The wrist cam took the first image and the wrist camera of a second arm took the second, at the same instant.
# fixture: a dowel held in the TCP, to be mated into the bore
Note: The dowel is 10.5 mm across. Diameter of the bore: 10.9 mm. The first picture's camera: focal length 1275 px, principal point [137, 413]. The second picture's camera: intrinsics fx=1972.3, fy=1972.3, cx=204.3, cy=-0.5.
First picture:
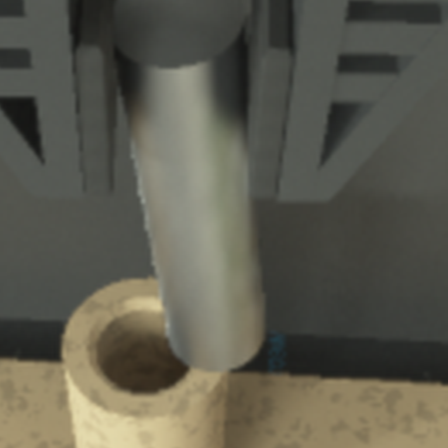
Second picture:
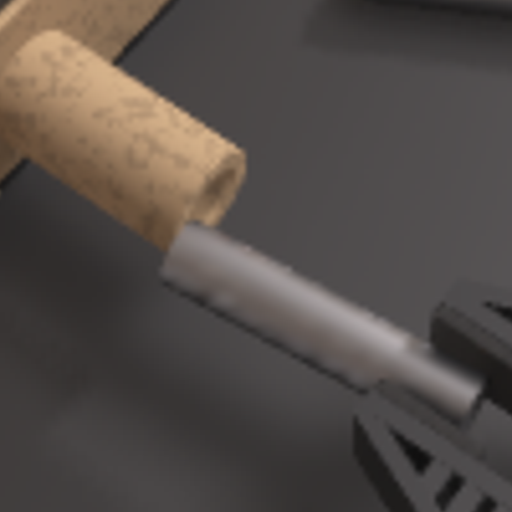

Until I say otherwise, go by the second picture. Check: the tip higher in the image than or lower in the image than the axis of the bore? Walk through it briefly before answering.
Tip at [180, 252], bore at [209, 204]
Gap along the axis ≈ 0.7 mm
Pushed straight in, it lands at [176, 249]
Its miss has a component of 55.1 px toward the bottom of the picture
Scale that way ≈ 7.1 px/mm
Offset = 55.1 / 7.1 = 7.8 mm
Final answer: Lower
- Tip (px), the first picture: [216, 329]
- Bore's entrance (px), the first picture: [145, 346]
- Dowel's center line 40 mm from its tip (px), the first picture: [183, 73]
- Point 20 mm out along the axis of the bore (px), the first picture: [140, 231]
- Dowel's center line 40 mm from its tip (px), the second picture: [431, 388]
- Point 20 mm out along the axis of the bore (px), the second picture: [324, 282]
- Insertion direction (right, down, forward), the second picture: [-0.80, -0.50, 0.34]
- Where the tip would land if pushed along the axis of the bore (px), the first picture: [216, 333]
